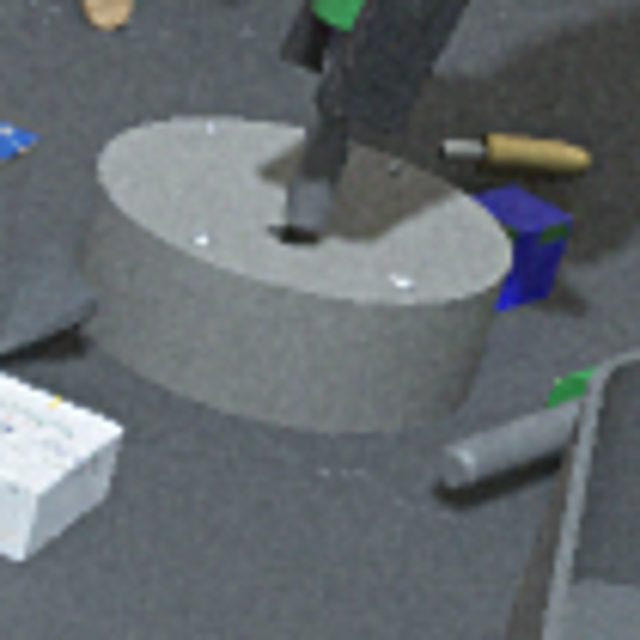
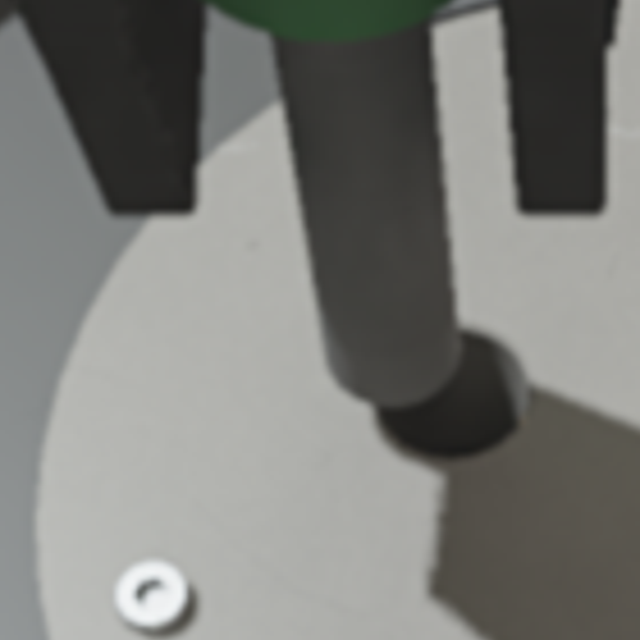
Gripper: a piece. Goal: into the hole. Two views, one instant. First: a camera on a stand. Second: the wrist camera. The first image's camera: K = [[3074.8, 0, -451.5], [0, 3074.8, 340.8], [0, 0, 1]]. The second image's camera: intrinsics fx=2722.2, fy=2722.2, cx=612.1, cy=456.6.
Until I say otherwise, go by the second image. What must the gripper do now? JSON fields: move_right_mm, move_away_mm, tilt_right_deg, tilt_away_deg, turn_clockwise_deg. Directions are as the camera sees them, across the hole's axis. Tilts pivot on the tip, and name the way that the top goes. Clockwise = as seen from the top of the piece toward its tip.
{"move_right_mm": 4.0, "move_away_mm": -0.4, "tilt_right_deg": 0, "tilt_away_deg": 0, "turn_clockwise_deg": 0}
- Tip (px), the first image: [303, 224]
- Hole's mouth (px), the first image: [292, 234]
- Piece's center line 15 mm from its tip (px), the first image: [321, 161]
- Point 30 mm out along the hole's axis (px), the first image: [328, 107]
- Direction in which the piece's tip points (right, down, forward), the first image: [-0.14, 0.88, 0.46]
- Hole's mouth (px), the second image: [452, 389]
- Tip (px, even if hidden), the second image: [393, 359]
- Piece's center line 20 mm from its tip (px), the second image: [372, 196]
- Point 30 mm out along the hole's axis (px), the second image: [428, 141]
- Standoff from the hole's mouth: 4 mm
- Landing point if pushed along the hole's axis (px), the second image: [397, 391]
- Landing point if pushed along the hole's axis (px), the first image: [298, 242]

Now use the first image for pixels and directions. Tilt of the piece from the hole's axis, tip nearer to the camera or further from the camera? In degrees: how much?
0.0°

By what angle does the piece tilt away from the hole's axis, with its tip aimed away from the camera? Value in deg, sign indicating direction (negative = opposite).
0.0
